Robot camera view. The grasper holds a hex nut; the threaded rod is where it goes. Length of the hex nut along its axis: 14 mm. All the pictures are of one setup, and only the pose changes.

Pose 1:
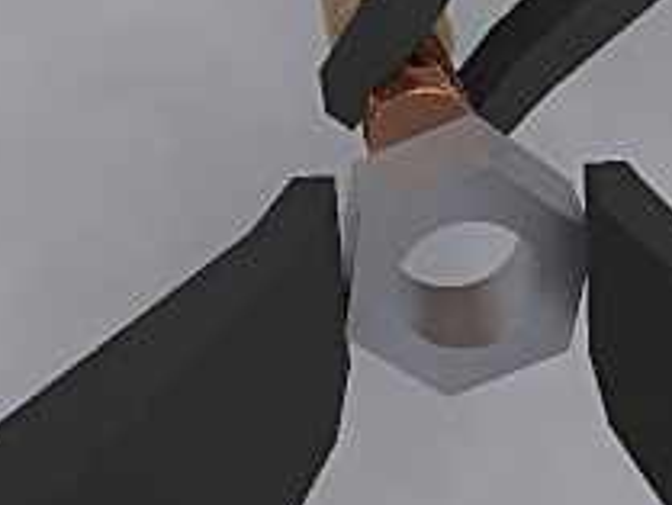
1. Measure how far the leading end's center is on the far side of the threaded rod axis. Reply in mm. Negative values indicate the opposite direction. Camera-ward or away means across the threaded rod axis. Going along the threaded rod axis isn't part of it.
0

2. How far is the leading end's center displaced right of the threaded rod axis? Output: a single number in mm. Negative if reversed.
0
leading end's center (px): (453, 227)
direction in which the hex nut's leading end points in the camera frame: [-0.16, -0.51, 0.85]
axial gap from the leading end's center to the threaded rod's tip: 31 mm

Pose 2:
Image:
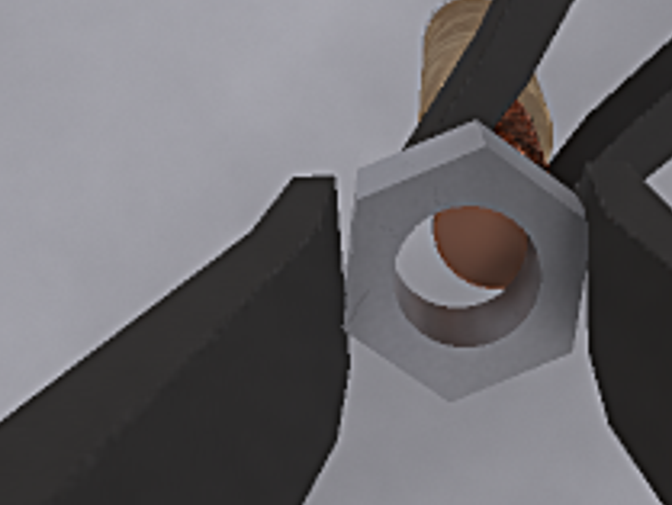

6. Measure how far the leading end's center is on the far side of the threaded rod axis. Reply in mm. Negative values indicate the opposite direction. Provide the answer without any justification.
0

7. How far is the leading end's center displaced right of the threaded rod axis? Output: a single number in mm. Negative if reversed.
-5
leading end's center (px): (459, 242)
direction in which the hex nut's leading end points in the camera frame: [-0.10, -0.31, 0.94]
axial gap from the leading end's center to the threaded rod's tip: 3 mm

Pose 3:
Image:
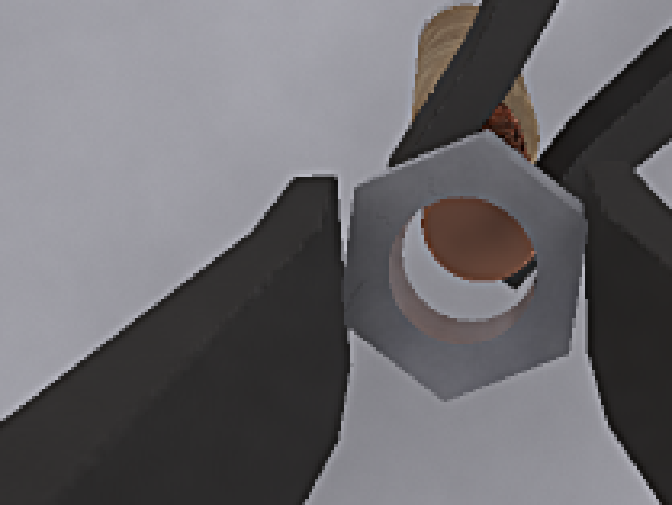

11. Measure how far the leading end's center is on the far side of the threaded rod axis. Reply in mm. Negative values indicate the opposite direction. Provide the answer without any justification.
0

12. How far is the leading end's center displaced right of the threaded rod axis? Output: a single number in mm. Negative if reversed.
-2
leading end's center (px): (470, 253)
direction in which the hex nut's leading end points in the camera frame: [0.04, -0.16, 0.99]
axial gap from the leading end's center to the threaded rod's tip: 14 mm

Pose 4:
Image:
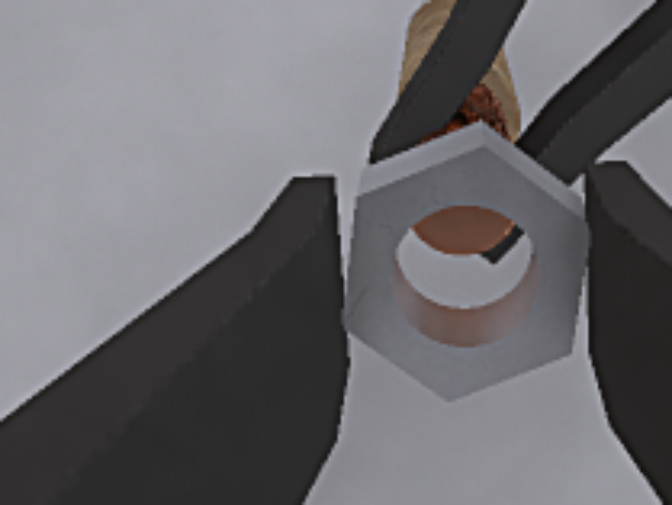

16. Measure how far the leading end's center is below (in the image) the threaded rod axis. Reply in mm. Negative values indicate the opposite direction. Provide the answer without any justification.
0

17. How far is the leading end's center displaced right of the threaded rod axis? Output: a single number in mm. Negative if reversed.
0
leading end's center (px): (464, 243)
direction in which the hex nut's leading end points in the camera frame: [-0.04, -0.30, 0.95]

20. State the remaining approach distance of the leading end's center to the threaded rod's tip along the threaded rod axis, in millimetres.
Hard to tell from nearly end-on: roughly 15 to 35 mm. A look from the side would help.

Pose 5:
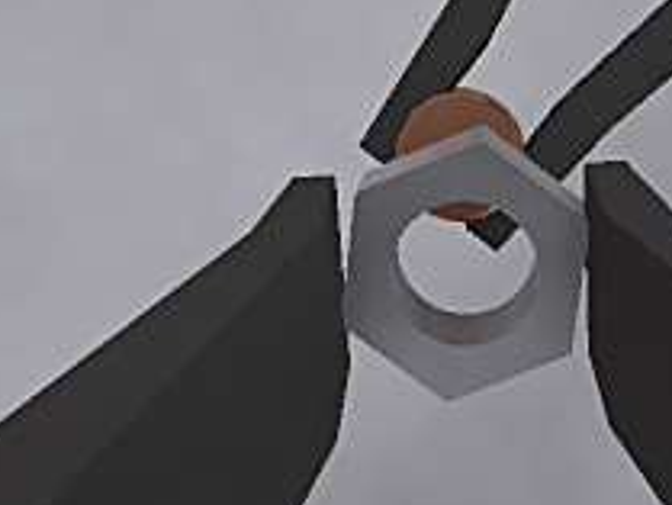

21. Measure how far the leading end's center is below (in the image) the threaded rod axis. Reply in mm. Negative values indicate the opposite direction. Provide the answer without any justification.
11

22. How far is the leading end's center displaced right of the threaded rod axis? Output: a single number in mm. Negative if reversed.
1
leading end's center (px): (466, 247)
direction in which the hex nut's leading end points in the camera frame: [-0.01, -0.24, 0.97]

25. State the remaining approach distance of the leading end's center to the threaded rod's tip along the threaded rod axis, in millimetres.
Hard to tell from nearly end-on: roughly 0 to 19 mm. A look from the side would help.

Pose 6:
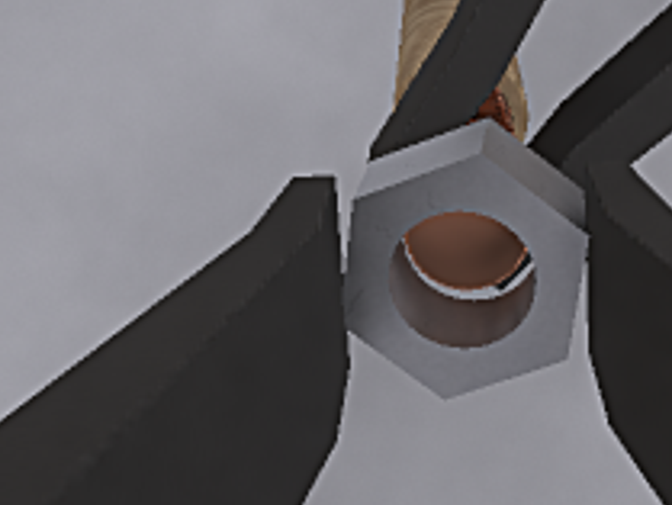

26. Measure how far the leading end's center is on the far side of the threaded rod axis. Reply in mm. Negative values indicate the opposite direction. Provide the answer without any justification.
-2

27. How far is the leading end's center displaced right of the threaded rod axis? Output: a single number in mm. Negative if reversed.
0
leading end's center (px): (471, 236)
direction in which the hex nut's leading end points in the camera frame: [0.05, -0.38, 0.92]
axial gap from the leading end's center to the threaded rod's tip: 5 mm

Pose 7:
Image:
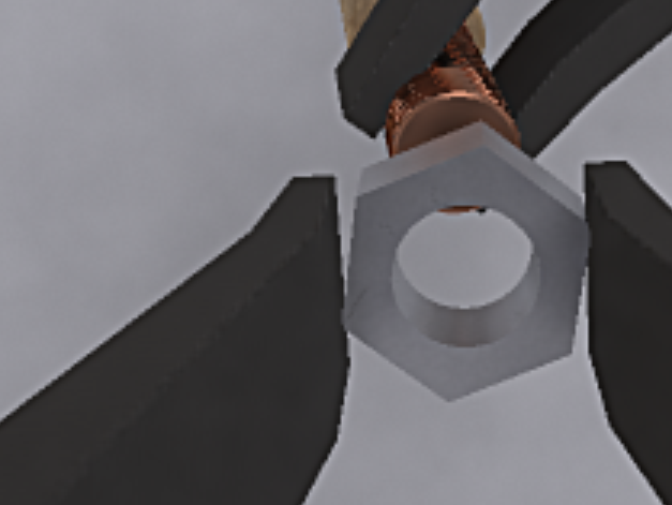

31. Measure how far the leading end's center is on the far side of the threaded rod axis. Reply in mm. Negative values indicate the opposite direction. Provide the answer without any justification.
8
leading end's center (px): (464, 243)
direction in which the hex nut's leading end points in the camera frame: [-0.04, -0.30, 0.95]
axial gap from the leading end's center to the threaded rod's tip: 7 mm

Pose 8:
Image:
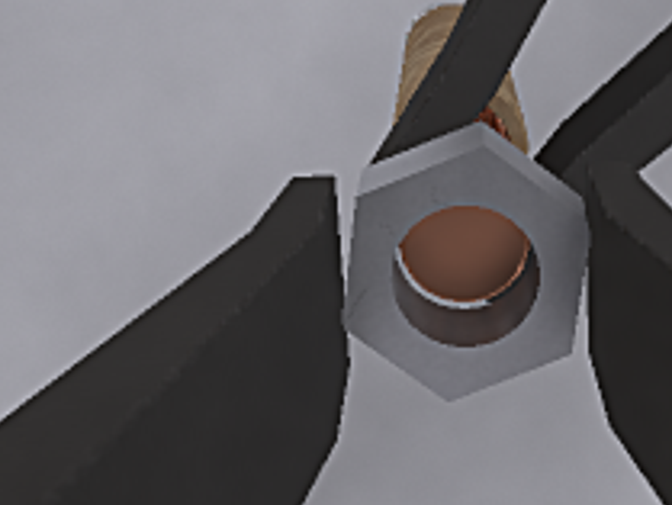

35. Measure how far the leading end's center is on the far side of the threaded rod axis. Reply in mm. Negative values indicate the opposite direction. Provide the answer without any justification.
0

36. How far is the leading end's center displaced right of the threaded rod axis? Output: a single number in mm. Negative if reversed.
0
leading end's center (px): (464, 243)
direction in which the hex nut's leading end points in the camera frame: [-0.04, -0.30, 0.95]
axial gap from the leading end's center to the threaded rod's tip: 0 mm
